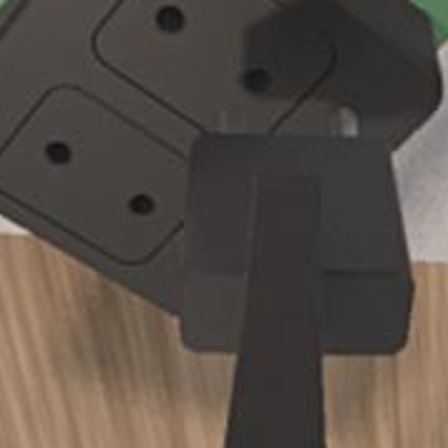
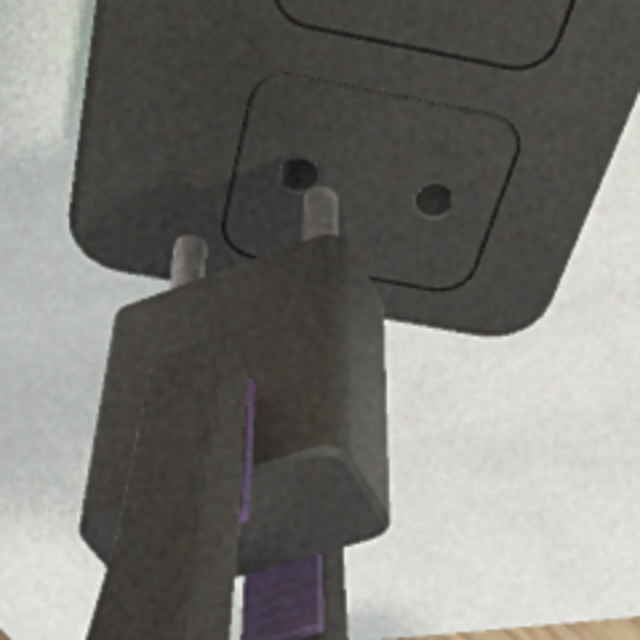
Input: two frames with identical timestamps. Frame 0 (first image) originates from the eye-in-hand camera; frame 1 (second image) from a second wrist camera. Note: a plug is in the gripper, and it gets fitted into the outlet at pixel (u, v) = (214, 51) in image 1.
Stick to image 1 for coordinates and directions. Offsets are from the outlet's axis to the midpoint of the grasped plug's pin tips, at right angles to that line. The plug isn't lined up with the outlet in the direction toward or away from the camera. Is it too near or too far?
Too far
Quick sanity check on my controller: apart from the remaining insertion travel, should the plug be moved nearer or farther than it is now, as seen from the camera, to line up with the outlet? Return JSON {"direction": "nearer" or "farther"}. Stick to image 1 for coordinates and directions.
{"direction": "nearer"}
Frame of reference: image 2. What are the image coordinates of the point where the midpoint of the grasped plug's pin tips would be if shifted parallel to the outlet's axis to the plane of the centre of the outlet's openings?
(257, 183)
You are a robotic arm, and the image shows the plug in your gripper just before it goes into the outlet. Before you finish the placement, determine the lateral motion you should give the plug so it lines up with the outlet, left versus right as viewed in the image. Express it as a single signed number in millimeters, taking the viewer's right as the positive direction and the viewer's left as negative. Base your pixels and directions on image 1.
-13.5 mm
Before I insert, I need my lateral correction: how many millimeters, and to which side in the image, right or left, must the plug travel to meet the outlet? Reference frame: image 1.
13.5 mm, left
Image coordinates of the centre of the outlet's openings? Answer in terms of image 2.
(367, 189)
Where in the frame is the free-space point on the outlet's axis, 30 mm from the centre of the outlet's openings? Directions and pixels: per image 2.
(372, 325)
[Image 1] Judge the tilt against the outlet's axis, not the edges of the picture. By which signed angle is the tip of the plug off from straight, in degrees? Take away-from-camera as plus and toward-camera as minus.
+2°
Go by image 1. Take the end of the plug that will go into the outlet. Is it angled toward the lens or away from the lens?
Away from the lens
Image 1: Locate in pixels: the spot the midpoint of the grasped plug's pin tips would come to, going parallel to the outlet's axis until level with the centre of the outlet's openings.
(288, 89)
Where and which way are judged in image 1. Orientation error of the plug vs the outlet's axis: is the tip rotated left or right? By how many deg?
Left, 1°
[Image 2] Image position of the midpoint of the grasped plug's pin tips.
(254, 221)
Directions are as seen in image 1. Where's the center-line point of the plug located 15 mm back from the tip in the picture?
(289, 162)
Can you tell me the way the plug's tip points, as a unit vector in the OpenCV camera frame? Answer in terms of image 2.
[0.03, -0.71, 0.70]
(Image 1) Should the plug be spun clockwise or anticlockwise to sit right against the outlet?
clockwise
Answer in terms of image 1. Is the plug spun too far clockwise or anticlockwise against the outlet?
anticlockwise
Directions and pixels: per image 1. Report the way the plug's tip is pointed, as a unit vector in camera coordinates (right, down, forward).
[-0.03, -0.60, 0.80]
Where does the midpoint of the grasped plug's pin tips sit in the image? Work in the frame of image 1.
(288, 116)
